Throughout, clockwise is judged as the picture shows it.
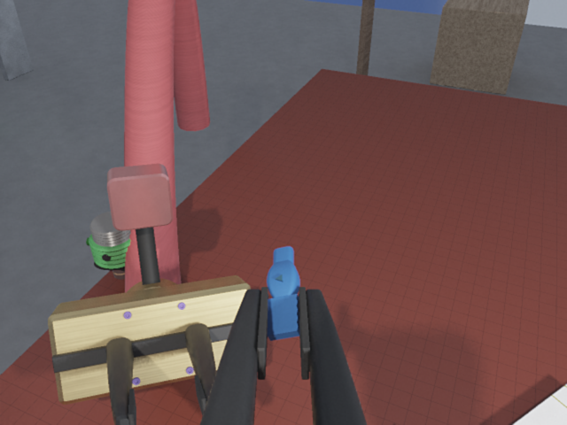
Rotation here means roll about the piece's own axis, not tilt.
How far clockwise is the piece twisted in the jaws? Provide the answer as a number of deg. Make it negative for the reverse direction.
-17.2
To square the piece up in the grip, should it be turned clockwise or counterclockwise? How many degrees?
17.2° clockwise
